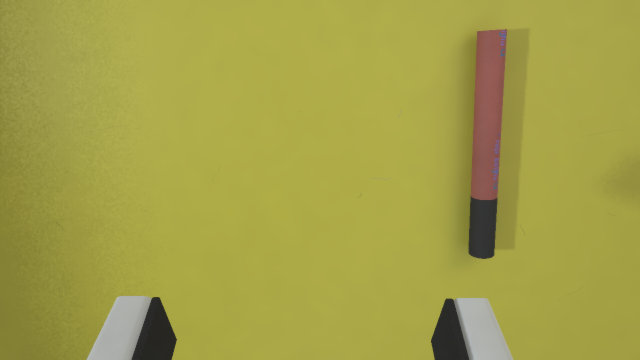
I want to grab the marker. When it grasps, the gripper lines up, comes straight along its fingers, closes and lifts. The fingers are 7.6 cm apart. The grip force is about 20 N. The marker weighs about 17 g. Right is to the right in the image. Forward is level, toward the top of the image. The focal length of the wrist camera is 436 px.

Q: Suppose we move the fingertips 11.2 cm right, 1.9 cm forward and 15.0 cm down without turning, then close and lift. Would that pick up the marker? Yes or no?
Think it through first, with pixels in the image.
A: Open fingertips: [434, 144] and [559, 145]
Their height above the table: 1.3 cm
Way in: clear.
The fingers overlap it by 0.8 cm from their tips.
Width at the pads: 1.5 cm
Once gripped, the pads press on it about 10° from head-on.
Weight: about 17 g
Center of mass: [486, 150]
The pads can hold that.
Answer: Yes
